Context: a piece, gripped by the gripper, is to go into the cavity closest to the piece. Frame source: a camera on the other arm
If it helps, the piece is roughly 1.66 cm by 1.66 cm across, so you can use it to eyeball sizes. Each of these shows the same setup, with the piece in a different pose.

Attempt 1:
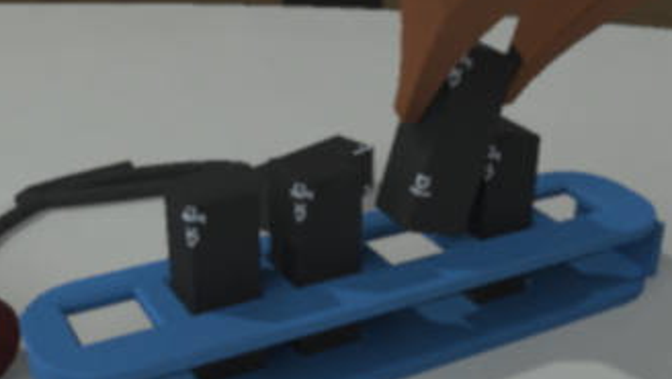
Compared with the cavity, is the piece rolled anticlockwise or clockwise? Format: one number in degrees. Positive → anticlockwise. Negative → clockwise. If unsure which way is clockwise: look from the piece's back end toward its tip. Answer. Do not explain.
-2

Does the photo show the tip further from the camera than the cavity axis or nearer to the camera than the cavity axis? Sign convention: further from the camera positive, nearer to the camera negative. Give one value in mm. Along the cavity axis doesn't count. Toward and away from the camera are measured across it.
-3.6
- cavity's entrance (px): [406, 239]

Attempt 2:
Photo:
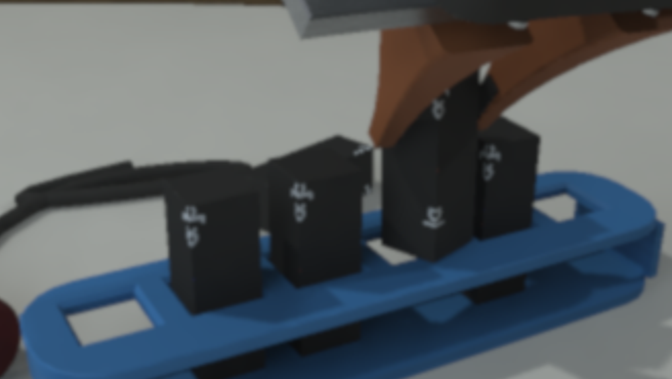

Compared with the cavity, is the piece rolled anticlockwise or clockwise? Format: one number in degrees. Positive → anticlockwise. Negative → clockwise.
21

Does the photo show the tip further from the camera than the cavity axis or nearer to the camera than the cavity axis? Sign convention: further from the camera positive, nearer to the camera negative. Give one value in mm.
-3.2
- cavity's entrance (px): [406, 239]

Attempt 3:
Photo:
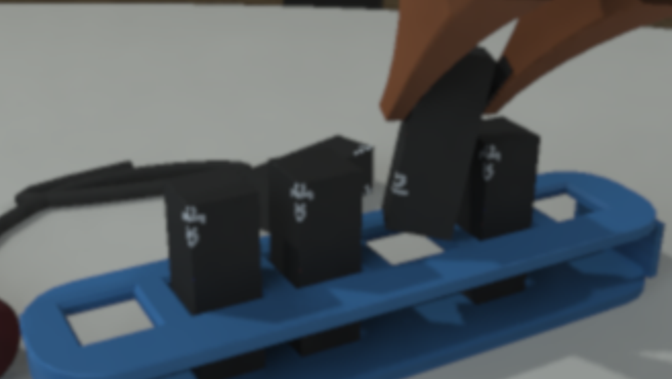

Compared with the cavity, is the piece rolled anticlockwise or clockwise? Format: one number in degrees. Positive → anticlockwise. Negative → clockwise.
-28

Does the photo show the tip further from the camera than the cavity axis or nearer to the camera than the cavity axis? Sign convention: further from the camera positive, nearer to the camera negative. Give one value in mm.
-1.5
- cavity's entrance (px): [406, 239]

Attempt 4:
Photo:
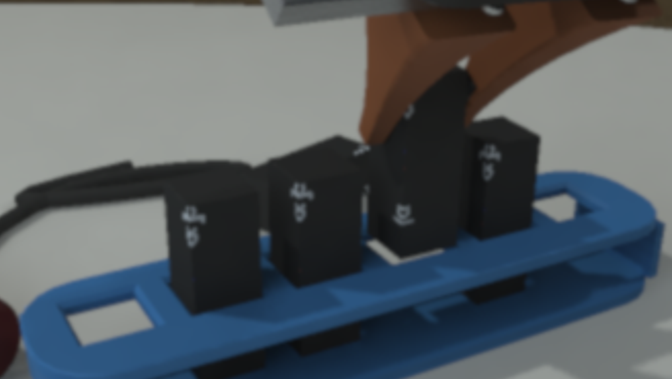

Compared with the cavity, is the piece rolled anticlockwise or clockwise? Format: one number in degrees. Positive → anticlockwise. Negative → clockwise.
0

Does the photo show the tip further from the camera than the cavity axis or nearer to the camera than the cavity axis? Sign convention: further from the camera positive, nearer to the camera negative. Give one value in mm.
-1.9
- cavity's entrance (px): [406, 239]

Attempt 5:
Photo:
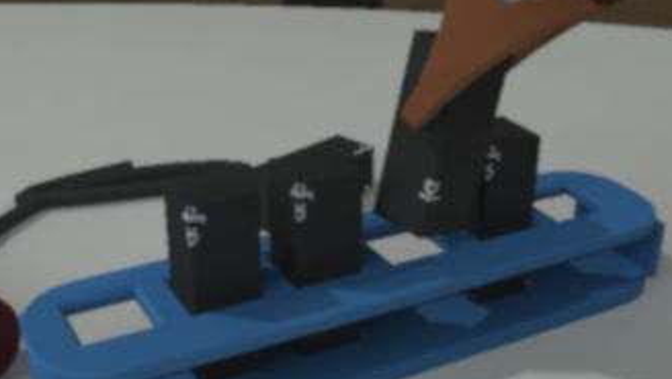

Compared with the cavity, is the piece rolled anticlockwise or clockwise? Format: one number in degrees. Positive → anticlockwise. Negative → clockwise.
12

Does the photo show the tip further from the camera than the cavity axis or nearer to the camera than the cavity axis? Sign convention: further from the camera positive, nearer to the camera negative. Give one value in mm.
-7.4
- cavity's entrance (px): [406, 239]

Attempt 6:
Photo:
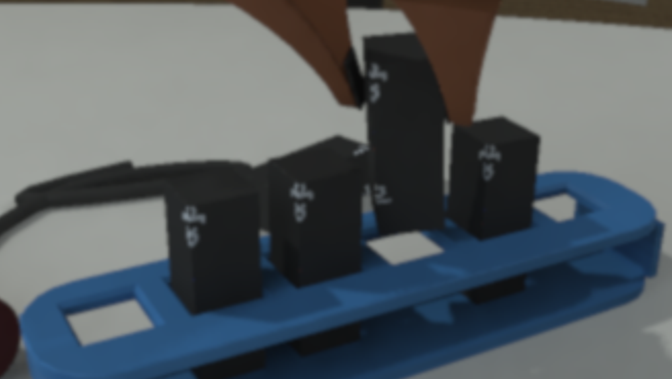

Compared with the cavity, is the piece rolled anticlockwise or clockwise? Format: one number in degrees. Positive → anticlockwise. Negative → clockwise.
-23

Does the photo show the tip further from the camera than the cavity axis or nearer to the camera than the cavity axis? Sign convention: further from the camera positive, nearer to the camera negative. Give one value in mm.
-0.1
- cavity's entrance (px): [406, 239]

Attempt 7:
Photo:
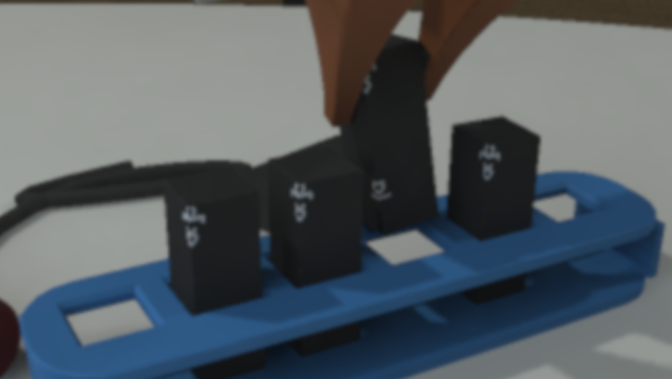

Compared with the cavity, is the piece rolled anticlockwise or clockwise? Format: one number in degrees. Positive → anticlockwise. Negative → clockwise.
0

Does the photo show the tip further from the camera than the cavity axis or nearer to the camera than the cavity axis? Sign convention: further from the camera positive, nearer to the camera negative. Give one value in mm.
5.3
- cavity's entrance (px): [406, 239]

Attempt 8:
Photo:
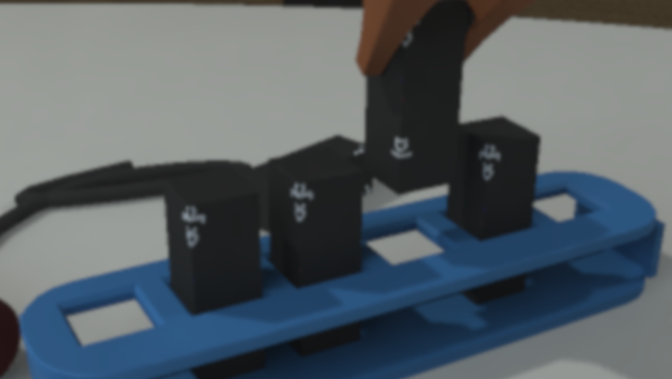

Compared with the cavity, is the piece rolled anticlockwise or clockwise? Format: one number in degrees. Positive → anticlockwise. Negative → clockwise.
0

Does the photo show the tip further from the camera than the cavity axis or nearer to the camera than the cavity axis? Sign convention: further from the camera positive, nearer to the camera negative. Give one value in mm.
0.0
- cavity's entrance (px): [406, 239]
